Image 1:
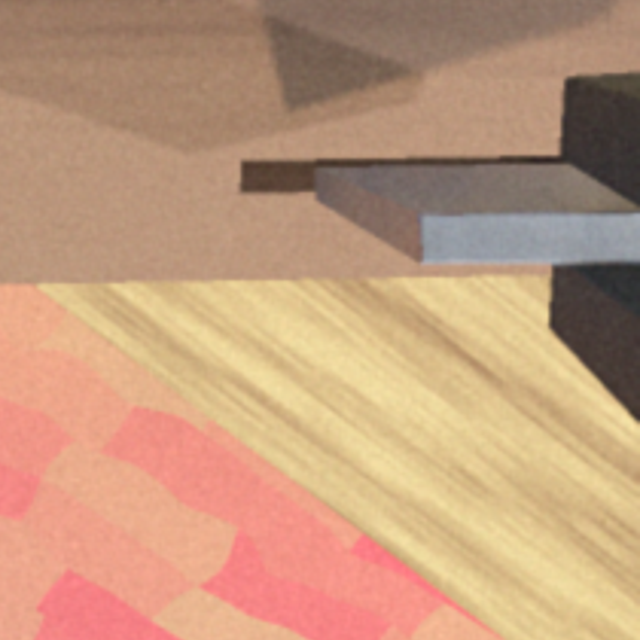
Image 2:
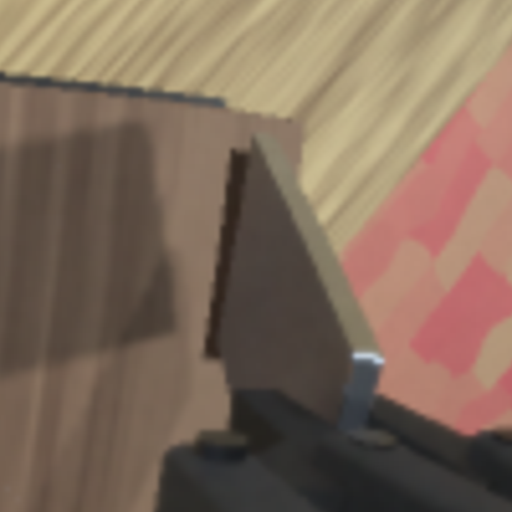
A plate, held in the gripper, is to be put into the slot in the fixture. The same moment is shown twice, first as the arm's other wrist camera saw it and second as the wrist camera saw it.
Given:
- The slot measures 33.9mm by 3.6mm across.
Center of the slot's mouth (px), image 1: (405, 174)
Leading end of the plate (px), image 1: (499, 181)
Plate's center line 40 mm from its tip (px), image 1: (599, 207)
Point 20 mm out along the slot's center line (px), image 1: (492, 241)
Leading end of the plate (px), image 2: (245, 240)
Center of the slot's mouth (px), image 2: (227, 257)
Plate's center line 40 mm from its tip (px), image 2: (288, 368)
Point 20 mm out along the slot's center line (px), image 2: (283, 281)
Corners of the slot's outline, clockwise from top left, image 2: (230, 149), (250, 151), (221, 362), (202, 360)
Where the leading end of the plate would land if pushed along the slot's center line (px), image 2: (214, 228)
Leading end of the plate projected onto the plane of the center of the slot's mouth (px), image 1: (449, 147)
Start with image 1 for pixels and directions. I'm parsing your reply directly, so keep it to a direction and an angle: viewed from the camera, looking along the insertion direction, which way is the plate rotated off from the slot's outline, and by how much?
counterclockwise 3°
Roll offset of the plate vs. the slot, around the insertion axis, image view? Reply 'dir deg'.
ccw 3
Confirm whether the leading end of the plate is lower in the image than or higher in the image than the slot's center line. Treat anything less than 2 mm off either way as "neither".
Higher
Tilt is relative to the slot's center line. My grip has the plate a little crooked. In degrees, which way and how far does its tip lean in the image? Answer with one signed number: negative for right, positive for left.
-15°
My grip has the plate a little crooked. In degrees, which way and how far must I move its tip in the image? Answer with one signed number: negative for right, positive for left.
15°
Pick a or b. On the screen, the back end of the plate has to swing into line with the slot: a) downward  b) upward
a
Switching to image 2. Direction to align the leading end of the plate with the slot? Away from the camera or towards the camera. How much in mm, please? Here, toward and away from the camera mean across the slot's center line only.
Away, 3.8 mm
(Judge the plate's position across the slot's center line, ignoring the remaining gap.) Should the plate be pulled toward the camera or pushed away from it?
pushed
